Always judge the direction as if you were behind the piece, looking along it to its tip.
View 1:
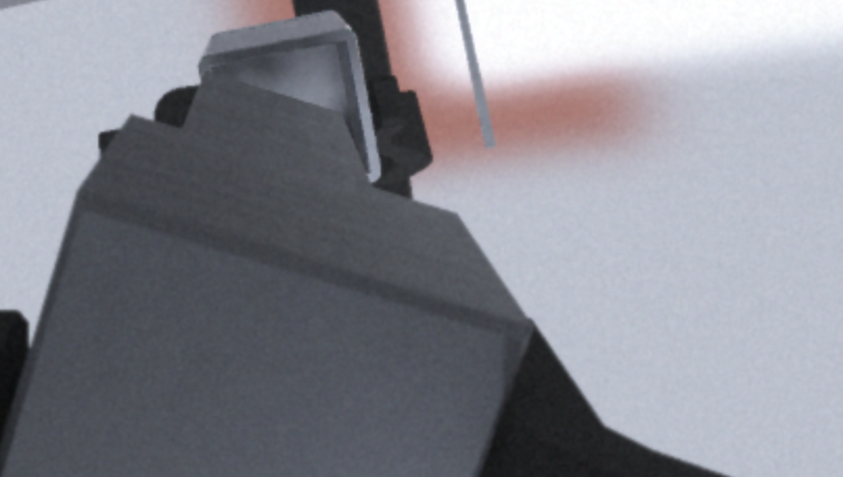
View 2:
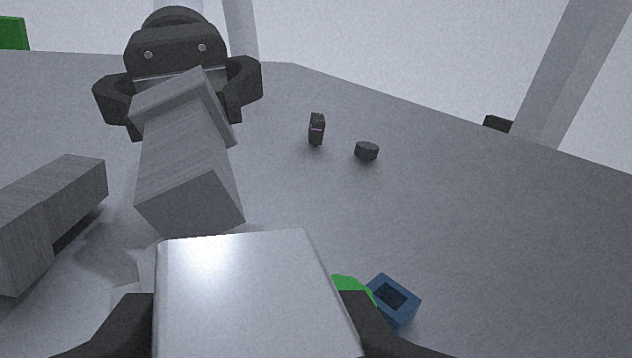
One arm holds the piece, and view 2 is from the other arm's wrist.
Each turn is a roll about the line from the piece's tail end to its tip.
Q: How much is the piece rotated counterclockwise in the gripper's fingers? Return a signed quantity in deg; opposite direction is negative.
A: -16
